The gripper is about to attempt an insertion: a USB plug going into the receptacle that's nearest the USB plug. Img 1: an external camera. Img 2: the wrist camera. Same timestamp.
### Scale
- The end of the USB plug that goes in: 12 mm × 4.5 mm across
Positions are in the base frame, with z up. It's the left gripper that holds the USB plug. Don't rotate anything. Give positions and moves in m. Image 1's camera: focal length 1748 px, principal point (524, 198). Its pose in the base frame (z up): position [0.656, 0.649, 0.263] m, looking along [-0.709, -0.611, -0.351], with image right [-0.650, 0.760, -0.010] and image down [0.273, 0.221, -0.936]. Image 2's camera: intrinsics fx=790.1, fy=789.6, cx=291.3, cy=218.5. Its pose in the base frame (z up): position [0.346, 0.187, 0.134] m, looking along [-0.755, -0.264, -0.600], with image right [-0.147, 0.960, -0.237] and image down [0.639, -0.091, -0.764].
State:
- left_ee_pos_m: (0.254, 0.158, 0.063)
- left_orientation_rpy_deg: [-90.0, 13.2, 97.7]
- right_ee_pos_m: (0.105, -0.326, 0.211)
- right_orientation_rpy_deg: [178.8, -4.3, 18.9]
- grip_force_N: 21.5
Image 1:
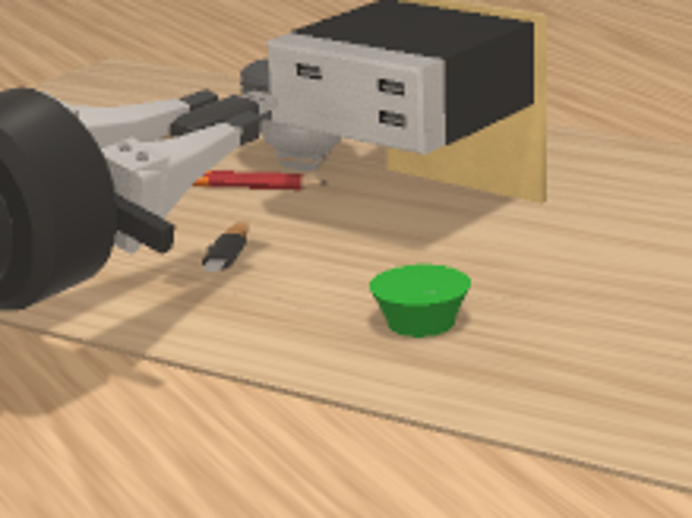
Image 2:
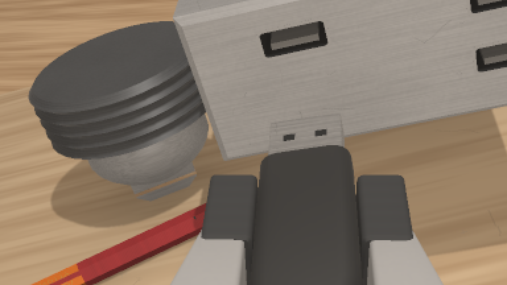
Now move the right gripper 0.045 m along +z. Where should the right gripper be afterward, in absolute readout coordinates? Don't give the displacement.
(0.105, -0.326, 0.256)
